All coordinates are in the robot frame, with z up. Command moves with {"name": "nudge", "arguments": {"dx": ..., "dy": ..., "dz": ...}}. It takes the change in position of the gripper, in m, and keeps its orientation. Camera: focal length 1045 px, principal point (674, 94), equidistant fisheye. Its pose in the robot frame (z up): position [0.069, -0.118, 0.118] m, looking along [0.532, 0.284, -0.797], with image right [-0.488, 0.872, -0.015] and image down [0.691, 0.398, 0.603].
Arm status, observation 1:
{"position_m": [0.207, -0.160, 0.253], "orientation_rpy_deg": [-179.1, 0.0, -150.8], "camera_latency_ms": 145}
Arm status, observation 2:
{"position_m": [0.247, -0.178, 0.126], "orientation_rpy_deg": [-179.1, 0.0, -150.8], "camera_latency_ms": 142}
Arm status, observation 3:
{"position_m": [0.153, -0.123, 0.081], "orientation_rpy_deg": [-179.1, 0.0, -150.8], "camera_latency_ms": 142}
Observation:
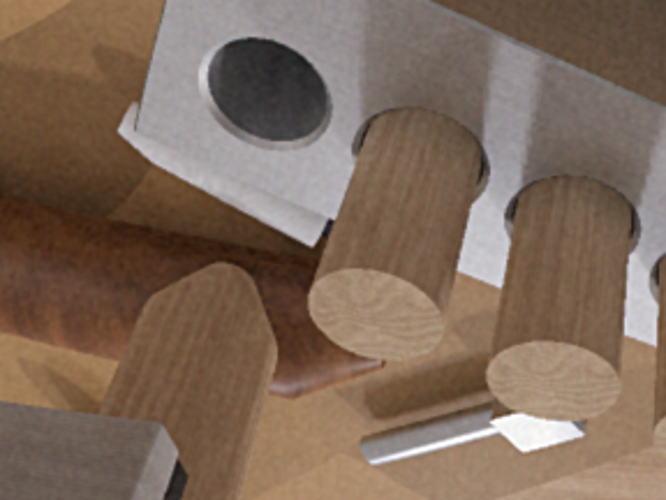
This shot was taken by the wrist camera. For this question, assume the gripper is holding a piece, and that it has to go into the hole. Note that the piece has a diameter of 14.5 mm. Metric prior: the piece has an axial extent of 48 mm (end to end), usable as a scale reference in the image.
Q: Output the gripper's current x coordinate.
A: 0.153
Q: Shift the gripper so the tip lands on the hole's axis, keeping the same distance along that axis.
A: {"name": "nudge", "arguments": {"dx": -0.005, "dy": -0.005, "dz": 0.000}}
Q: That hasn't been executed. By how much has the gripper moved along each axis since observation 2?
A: [-0.094, 0.055, -0.045]
